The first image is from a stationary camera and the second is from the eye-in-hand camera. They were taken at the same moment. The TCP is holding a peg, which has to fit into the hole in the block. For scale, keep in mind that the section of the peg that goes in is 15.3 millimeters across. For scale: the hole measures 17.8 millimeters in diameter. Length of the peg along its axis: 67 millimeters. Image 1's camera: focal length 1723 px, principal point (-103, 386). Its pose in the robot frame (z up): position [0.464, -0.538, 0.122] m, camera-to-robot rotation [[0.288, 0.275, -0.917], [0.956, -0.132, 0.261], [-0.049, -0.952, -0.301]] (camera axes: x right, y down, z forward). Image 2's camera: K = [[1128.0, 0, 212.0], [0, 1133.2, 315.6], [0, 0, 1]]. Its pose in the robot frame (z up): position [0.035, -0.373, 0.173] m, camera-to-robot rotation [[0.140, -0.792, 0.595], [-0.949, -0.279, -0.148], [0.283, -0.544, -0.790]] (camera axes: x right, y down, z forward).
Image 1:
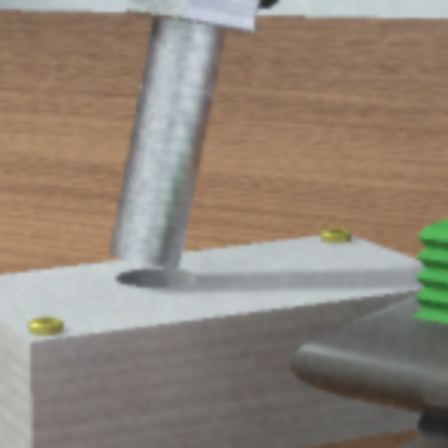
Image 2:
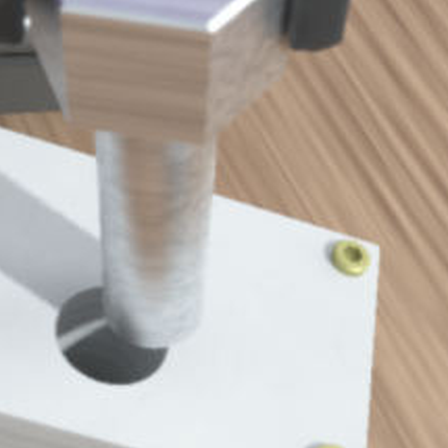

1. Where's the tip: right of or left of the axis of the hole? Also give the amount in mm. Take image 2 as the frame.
4.1 mm right

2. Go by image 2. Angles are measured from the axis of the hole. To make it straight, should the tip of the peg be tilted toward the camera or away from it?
The tip should be tilted 4° toward the camera.

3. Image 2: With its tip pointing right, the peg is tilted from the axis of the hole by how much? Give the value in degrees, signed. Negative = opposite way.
13

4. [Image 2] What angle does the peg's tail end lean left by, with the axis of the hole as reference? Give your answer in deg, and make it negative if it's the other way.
13

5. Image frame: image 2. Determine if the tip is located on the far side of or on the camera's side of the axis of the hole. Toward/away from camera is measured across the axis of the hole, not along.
far side
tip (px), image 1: (143, 260)
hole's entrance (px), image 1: (156, 277)
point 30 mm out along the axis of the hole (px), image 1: (156, 138)
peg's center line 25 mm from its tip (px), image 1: (166, 142)
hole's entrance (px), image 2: (112, 334)
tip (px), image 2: (154, 305)
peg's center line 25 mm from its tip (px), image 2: (155, 198)
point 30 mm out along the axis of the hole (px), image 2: (160, 213)
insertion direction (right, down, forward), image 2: [-0.28, 0.54, 0.79]
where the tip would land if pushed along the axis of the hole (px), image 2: (146, 323)
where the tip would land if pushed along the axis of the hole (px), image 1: (143, 283)

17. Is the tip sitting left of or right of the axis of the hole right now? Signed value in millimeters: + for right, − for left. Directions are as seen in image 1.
-2.7

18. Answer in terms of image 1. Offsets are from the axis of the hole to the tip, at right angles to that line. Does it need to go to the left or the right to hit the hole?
right
